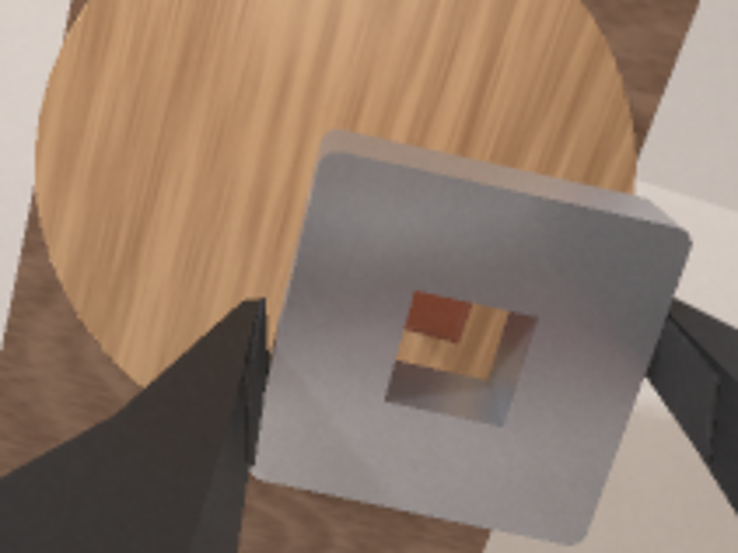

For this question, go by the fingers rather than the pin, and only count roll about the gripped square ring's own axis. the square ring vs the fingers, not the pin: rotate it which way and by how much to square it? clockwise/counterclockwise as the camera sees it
counterclockwise, 15°
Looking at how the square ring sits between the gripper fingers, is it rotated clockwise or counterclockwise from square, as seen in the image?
Clockwise
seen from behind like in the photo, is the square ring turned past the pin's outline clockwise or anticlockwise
anticlockwise
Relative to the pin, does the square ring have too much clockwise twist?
No.
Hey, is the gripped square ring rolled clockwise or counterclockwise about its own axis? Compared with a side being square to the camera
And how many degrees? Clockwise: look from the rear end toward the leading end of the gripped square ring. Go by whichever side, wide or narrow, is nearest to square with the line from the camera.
Clockwise, 30°
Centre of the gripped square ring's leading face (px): (448, 318)
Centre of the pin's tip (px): (428, 294)
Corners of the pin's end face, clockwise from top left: (403, 251), (475, 270), (452, 336), (382, 317)
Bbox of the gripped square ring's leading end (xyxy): [253, 125, 660, 491]
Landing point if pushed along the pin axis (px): (439, 289)
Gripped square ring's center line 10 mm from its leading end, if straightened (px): (456, 349)
